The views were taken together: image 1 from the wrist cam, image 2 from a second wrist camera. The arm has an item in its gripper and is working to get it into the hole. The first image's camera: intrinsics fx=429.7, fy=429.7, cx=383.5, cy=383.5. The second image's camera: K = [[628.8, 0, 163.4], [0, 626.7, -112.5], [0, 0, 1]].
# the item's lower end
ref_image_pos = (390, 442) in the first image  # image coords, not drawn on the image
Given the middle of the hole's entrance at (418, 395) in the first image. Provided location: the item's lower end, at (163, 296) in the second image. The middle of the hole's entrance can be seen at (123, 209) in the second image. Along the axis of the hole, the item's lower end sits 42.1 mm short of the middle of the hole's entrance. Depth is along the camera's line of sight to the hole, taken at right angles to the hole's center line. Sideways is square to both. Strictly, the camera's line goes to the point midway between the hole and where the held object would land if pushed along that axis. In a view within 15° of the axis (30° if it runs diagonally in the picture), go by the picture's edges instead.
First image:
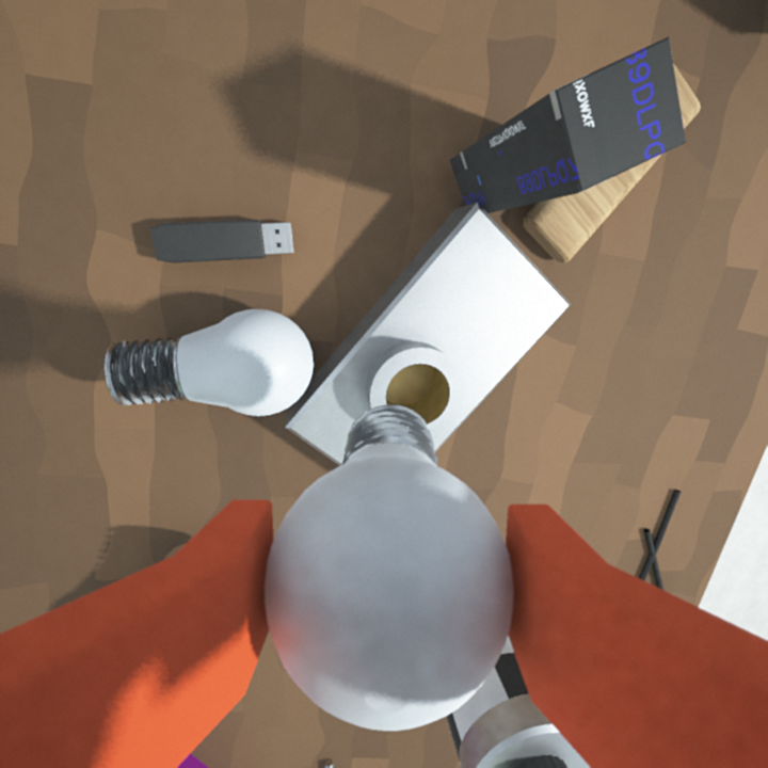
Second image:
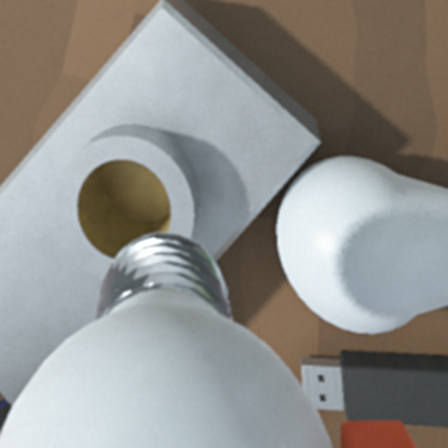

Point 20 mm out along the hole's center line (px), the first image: (431, 413)
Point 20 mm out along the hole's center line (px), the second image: (103, 241)
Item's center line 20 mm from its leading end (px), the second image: (163, 354)
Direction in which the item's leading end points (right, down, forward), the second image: [0.00, 0.15, 0.99]
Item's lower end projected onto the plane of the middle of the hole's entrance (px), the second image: (192, 214)
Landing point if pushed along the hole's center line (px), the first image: (371, 397)
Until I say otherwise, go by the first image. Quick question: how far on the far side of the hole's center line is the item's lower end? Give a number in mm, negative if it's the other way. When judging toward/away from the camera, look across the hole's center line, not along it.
-9
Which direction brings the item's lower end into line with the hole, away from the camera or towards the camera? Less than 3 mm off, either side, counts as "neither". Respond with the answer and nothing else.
Away
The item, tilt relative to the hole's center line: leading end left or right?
Right
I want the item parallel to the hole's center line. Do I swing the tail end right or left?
Right
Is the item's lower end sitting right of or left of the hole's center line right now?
Left
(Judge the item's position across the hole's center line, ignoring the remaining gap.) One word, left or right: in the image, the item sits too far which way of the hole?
left
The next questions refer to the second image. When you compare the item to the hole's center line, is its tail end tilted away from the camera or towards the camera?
Towards
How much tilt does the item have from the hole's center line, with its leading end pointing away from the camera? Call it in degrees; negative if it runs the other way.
6
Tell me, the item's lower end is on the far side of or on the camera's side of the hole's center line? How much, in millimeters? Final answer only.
9 mm to the camera's side
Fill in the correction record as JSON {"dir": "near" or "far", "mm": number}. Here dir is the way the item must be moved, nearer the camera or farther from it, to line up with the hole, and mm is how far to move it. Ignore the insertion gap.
{"dir": "far", "mm": 9}
